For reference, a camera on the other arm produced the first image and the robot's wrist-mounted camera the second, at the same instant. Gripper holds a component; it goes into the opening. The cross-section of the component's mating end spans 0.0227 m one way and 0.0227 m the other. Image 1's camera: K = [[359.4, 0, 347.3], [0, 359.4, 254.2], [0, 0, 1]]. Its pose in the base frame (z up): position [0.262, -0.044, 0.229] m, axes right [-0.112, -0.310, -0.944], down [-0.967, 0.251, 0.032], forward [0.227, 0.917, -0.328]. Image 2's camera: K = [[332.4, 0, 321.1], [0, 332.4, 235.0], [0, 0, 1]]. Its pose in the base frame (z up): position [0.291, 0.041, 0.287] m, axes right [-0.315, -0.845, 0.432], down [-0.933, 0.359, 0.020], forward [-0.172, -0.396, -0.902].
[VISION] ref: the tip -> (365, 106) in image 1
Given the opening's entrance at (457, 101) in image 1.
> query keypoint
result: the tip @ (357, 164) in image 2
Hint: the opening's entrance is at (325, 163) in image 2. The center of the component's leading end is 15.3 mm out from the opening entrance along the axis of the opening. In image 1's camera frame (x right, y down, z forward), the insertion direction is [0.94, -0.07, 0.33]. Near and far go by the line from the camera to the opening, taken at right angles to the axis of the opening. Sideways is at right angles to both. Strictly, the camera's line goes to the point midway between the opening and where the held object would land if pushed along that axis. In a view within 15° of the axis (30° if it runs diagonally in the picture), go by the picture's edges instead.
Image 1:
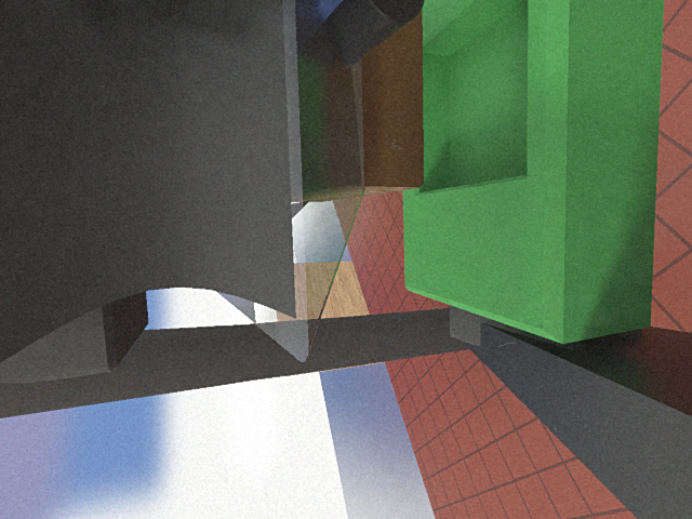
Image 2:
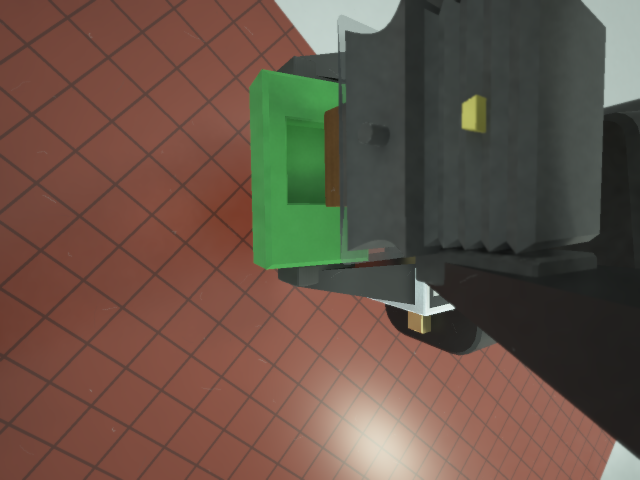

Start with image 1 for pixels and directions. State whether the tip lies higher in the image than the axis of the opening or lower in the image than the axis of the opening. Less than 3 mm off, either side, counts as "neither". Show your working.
Tip at (365, 106), opening at (457, 101)
Gap along the axis ≈ 15.3 mm
Pushed straight in, it lands at (466, 113)
Its miss has a component of 11.9 px down in the image
Scale that way ≈ 7.7 px/mm
Offset = 11.9 / 7.7 = 1.5 mm
Answer: neither
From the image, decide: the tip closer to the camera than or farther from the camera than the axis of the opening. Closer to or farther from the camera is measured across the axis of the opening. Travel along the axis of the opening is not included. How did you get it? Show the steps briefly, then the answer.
Image 1: tip at (365, 106), opening at (457, 101)
Image 2: tip at (357, 164), opening at (325, 163)
Let g be the gap along the axis, d the offset away from image 1's camera, and s the offset downward in image 1
s ≈ 1.5 mm
In image 1 it looks 11.1 mm out along the axis: 0.82 g + 0.57 d - 0.01 s = 11.1
In image 2 it looks 8.0 mm out along the axis: 0.47 g - 0.7 d - 0.55 s = 8.0
Solving: g = 15.2 mm, d = -2.4 mm
Answer: closer
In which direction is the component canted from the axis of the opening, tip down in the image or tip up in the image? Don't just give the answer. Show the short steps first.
Tip at (365, 106)
30 mm back along its center line: (68, 58)
If it were straight, that would be at (84, 84)
The difference has a component of 25.7 px up in the image
At about 12.36 px/mm, that's 25.7 / 12.36 = 2.1 mm
Its back end leans asin(2.1 / 30) = 4° that way, so its tip points down in the image
Answer: down
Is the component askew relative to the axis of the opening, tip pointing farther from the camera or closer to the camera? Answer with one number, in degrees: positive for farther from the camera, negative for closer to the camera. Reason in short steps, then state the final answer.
If it were straight, the component would be seen about 68° from end-on
It's seen about 59° from end-on
Its back end leans 68 - 59 = 9° closer to the camera, so its tip points farther from the camera
Answer: 9
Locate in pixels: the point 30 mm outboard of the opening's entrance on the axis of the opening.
(242, 82)
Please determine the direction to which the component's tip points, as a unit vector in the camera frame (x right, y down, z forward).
[0.87, -0.07, 0.50]
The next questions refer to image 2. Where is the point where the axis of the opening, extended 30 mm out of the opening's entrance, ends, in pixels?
(385, 143)
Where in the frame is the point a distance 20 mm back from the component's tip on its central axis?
(420, 151)
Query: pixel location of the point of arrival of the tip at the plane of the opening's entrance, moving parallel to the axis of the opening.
(330, 171)
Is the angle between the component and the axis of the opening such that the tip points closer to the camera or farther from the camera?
closer
